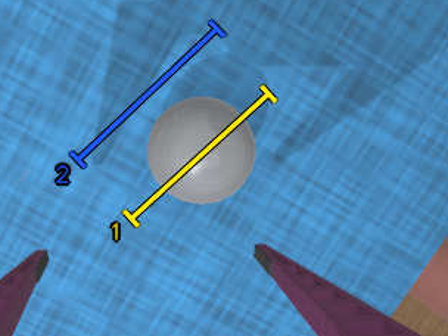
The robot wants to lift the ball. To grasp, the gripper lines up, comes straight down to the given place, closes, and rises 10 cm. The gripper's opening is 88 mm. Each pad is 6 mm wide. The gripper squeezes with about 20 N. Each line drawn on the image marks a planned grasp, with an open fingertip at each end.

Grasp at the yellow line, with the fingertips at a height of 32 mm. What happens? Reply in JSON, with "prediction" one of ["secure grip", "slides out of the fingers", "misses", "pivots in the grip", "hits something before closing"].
{"prediction": "secure grip"}
